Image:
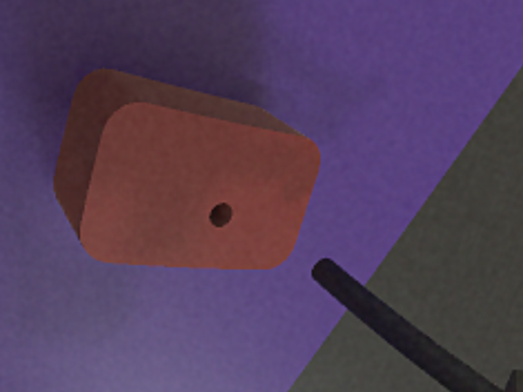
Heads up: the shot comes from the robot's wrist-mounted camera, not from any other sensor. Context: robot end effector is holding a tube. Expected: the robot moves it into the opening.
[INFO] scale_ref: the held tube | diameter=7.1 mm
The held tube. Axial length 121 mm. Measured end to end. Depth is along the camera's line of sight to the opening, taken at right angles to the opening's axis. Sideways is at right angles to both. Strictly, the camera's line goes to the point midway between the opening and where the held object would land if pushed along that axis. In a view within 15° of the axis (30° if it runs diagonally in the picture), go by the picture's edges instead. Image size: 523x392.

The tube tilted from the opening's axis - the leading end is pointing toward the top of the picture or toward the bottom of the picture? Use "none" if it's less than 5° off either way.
none
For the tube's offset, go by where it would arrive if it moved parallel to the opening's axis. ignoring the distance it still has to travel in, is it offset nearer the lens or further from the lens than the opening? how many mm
further from the lens, 9.8 mm
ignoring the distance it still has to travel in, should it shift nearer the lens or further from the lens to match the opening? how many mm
nearer the lens, 9.8 mm
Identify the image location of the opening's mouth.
x=221, y=215
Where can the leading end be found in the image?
x=322, y=269
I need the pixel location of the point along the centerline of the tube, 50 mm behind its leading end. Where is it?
x=464, y=381
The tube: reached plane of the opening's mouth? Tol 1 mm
no
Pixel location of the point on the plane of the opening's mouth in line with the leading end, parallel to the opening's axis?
x=256, y=214
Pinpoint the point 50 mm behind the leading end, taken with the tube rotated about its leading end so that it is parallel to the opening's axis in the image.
x=467, y=373
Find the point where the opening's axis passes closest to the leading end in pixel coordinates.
x=285, y=273
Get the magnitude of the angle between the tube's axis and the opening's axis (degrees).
3°
